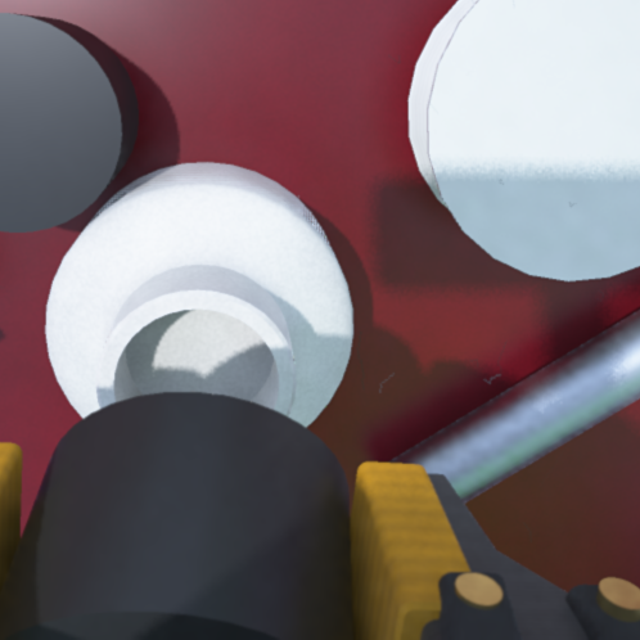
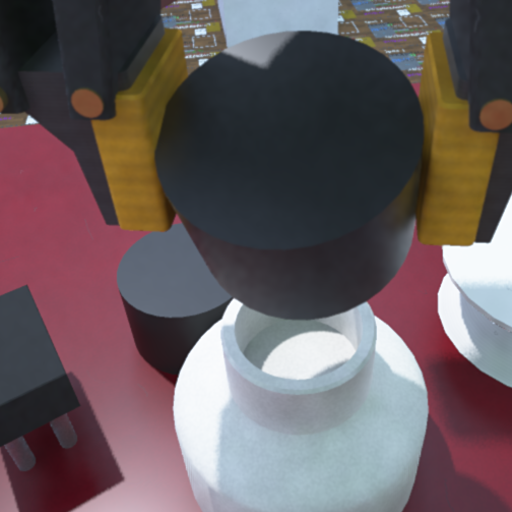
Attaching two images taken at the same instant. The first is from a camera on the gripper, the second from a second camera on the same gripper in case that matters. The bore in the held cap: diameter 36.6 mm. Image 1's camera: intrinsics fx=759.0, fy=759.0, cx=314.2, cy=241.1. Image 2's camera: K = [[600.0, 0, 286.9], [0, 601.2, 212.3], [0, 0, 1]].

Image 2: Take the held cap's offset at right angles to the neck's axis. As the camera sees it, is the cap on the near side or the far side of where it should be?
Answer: the near side
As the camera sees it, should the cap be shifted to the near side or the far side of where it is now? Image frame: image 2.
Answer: the far side
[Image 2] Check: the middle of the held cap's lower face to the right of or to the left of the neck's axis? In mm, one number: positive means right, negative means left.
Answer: 1.8
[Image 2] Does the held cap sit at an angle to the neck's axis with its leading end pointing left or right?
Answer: Right
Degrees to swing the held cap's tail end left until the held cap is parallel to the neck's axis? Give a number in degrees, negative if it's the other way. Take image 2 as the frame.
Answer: -6
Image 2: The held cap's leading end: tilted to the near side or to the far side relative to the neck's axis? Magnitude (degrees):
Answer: Far side, 20°
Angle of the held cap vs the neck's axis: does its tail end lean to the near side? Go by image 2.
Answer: Yes
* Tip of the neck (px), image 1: (197, 386)
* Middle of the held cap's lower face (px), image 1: (200, 495)
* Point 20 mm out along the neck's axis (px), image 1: (191, 443)
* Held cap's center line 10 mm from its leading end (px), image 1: (189, 561)
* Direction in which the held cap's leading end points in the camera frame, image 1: [0.01, -0.57, 0.82]
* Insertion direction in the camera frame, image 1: [-0.10, -0.26, 0.96]
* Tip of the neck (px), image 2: (298, 324)
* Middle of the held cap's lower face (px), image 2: (305, 218)
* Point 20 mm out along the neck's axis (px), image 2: (296, 262)
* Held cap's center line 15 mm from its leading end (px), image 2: (295, 175)
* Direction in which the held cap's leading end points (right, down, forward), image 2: [0.13, 0.50, 0.86]
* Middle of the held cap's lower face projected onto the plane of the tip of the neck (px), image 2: (306, 327)
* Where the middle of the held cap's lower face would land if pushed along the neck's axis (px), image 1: (207, 390)
